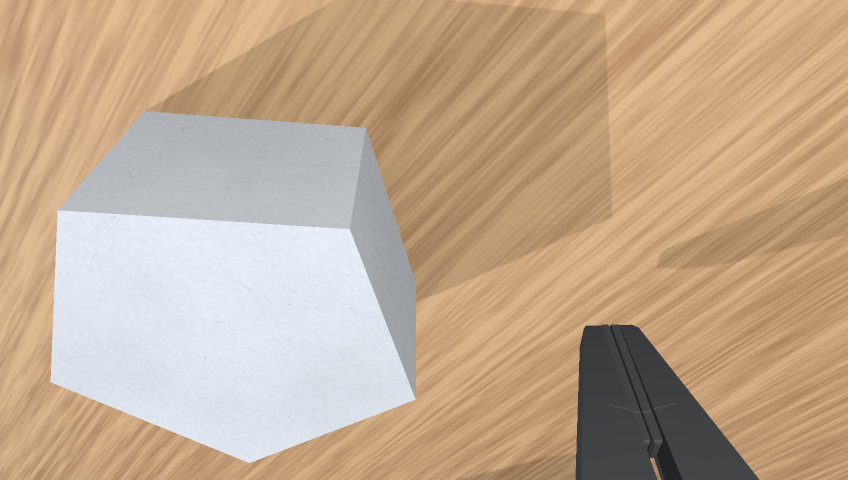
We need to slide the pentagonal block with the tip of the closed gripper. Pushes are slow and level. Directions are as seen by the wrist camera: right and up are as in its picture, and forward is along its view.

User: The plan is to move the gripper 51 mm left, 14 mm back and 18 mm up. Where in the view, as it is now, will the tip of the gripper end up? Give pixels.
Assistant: (305, 233)

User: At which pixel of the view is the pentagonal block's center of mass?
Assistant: (251, 288)

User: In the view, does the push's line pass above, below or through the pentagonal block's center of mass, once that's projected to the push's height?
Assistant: Above it

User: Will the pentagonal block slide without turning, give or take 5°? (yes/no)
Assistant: no
